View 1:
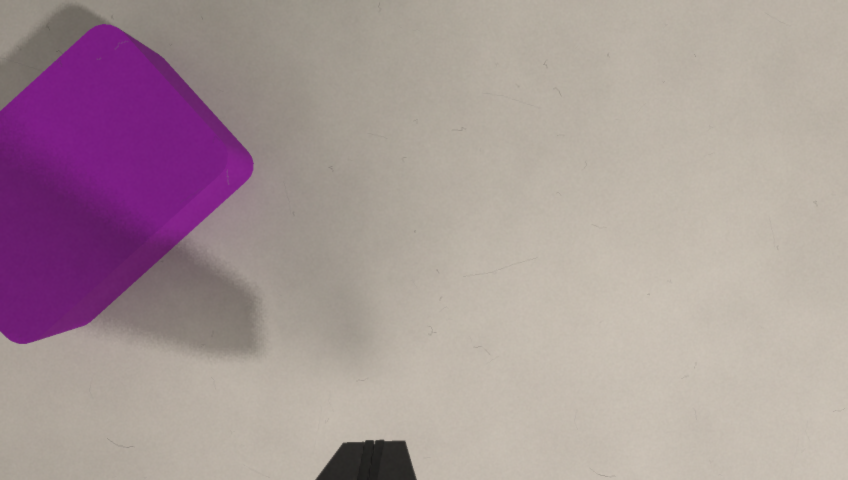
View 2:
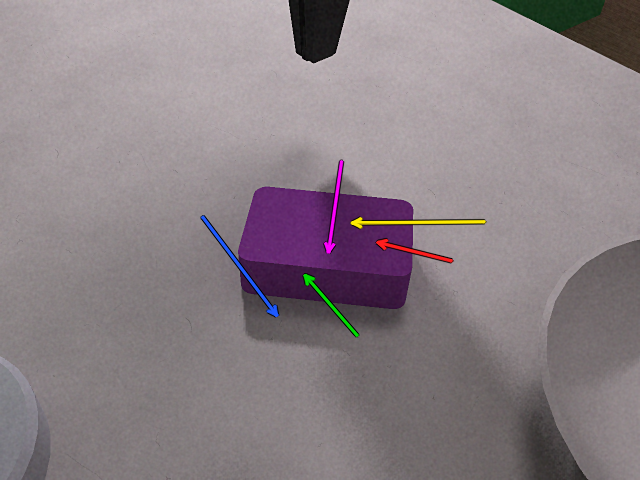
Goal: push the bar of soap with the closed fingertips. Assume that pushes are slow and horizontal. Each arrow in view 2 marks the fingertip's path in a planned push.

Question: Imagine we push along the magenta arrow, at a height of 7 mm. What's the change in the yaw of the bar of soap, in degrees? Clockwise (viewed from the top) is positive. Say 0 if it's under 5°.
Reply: 0
